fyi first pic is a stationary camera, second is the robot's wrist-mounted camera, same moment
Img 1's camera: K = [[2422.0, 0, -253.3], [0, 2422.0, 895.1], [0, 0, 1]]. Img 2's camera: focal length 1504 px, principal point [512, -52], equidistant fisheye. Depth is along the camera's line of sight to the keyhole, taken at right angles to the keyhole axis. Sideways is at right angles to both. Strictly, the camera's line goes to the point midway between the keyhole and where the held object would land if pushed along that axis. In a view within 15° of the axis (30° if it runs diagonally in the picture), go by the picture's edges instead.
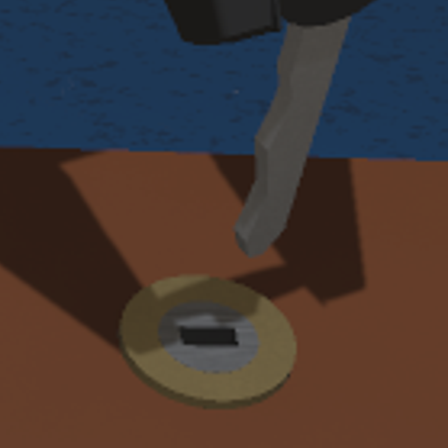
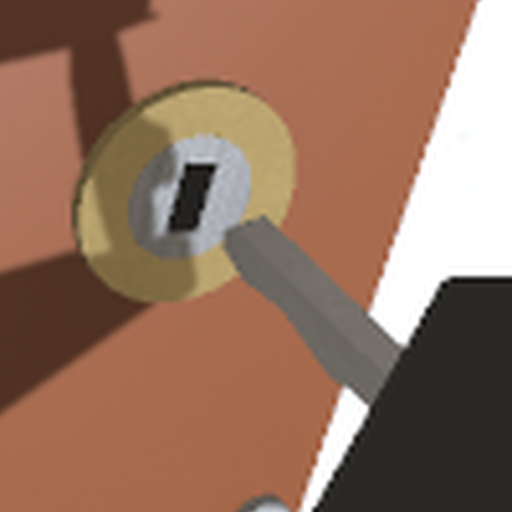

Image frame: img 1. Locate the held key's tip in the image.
[249, 249]
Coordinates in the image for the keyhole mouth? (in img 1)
[208, 336]
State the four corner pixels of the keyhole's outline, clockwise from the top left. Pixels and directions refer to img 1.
[178, 326], [235, 328], [238, 347], [182, 345]
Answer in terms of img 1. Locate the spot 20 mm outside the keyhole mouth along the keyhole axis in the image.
[247, 207]
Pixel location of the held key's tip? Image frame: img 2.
[236, 234]
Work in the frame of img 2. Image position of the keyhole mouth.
[190, 198]
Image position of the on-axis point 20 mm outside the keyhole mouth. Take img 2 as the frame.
[307, 316]
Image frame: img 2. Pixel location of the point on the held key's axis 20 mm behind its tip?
[369, 367]
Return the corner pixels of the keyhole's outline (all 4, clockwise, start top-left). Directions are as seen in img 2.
[185, 162], [217, 164], [195, 233], [164, 232]
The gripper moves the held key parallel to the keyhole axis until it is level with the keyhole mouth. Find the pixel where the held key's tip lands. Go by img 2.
[173, 170]
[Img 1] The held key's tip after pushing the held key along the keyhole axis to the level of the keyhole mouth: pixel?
[227, 322]
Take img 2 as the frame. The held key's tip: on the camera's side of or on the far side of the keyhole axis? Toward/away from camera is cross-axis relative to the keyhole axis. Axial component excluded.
camera's side
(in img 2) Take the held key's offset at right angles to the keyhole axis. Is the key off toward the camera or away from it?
toward
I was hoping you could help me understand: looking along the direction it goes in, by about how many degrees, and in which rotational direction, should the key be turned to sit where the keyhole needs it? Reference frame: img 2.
24.7° clockwise
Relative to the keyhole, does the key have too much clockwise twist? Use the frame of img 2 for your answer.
No.
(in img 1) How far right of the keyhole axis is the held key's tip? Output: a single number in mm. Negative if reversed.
2
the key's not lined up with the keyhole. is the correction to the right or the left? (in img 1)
to the left
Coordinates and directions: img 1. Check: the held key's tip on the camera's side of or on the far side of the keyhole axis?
far side
